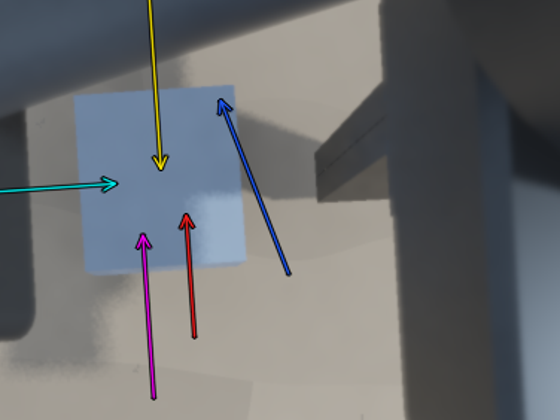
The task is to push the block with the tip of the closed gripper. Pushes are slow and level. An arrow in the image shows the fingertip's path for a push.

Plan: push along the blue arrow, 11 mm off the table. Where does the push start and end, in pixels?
From (288, 273) to (220, 100)

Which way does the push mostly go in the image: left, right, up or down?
up

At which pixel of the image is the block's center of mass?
(160, 186)

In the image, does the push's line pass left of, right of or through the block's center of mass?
Right of it

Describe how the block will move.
It slides, and turns counterclockwise by about 10° (seen from above).
